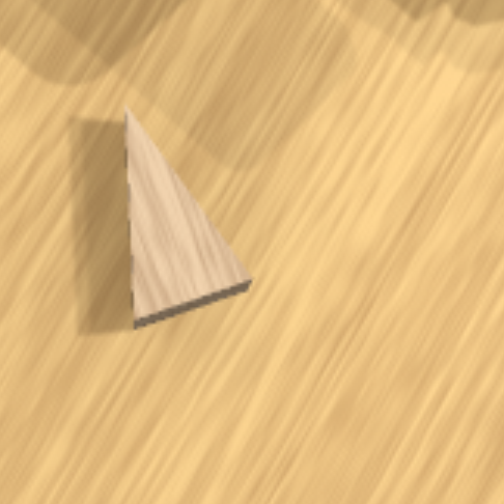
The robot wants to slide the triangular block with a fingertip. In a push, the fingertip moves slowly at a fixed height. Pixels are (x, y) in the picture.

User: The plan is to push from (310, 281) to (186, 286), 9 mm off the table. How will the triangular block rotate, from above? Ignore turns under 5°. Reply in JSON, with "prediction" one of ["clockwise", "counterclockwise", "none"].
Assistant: {"prediction": "clockwise"}
